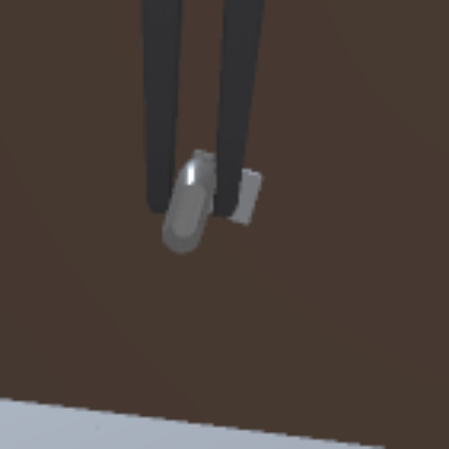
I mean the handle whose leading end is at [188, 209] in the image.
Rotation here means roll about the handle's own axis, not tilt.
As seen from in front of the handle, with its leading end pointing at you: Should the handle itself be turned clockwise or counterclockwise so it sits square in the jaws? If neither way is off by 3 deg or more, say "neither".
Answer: counterclockwise

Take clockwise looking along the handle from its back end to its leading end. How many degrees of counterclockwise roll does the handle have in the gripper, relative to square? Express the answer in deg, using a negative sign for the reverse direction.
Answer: 13
